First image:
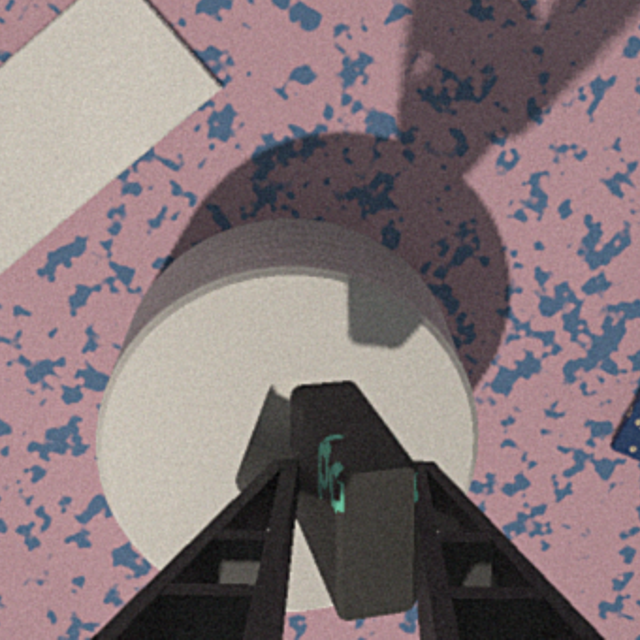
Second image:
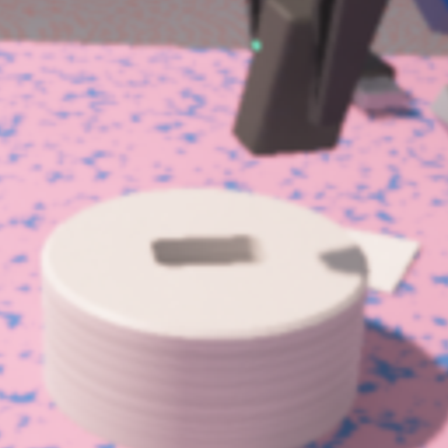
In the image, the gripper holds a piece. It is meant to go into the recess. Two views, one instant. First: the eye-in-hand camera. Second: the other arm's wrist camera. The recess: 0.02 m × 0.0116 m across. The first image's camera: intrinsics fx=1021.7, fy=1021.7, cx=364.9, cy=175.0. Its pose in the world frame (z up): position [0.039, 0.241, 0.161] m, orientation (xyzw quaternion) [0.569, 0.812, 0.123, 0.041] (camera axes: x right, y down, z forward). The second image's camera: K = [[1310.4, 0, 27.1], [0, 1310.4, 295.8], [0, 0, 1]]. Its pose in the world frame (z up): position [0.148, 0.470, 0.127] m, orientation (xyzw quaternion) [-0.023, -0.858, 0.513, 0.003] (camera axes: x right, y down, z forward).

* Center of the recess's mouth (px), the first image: (289, 444)
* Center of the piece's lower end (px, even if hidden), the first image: (323, 445)
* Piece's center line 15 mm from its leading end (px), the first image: (353, 499)
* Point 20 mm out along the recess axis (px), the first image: (289, 522)
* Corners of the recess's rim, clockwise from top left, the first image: (274, 373), (349, 396), (303, 512), (230, 491)
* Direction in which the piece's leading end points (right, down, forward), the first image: [-0.27, -0.15, 0.95]
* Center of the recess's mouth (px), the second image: (208, 250)
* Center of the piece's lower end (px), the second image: (283, 143)
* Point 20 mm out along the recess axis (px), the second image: (214, 143)
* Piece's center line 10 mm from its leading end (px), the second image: (298, 90)
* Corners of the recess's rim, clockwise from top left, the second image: (147, 238), (259, 234), (272, 263), (156, 267)
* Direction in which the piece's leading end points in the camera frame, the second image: [-0.14, 0.79, 0.59]
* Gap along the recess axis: 19.8 mm
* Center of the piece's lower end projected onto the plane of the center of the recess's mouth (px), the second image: (274, 249)
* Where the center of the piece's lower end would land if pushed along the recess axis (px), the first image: (318, 376)
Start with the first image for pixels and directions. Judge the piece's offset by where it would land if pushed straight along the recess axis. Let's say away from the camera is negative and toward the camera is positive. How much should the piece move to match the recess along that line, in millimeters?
-10.6 mm
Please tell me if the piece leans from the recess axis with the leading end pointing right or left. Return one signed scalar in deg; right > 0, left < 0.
-11
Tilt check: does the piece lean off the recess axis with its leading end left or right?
Left
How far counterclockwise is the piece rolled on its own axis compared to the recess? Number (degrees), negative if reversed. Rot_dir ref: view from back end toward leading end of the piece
19
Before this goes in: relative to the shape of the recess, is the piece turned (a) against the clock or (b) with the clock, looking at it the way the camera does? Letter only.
a
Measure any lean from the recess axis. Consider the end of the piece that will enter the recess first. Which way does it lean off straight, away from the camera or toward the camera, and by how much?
Away from the camera, 5°
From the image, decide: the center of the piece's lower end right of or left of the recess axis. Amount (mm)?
4.6 mm right
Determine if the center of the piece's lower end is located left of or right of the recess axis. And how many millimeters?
4.6 mm right
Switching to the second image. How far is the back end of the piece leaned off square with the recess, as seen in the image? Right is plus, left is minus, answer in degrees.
10°
